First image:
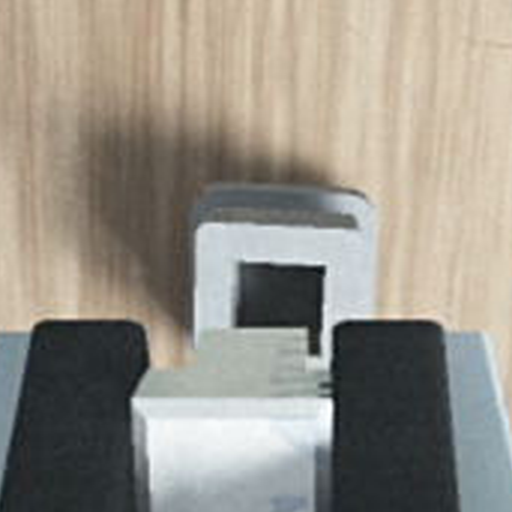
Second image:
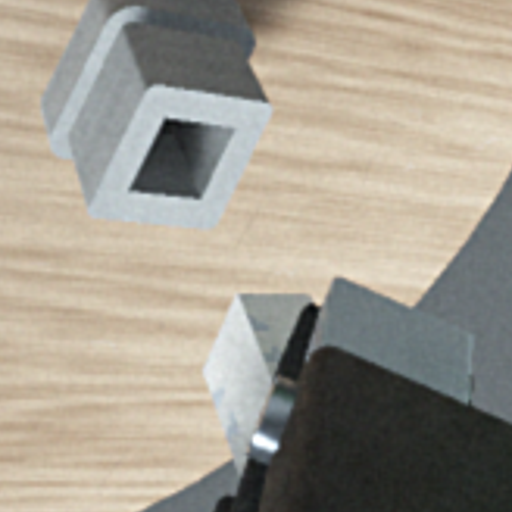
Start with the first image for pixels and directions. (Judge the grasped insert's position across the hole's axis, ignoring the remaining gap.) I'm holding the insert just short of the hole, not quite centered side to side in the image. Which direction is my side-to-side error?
Leftward.
